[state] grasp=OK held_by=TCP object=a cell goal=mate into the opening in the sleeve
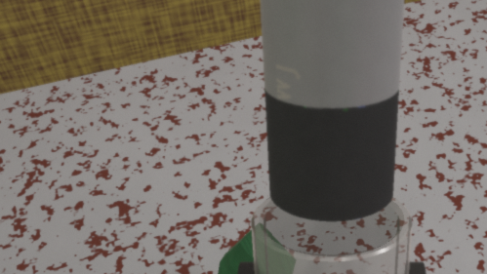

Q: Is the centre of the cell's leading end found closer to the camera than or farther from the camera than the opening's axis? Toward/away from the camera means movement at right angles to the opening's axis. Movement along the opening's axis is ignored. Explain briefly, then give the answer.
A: Tip at (331, 193), opening at (331, 216)
Gap along the axis ≈ 3.5 mm
Pushed straight in, it lands at (331, 211)
Its miss has a component of 5.4 px farther from the camera
Scale that way ≈ 2.78 px/mm
Offset = 5.4 / 2.78 = 1.9 mm
Answer: farther
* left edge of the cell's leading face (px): (269, 193)
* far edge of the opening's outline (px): (331, 186)
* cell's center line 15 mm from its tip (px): (331, 108)
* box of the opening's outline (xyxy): [263, 186, 400, 252]
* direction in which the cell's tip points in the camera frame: [0.00, 0.85, 0.53]
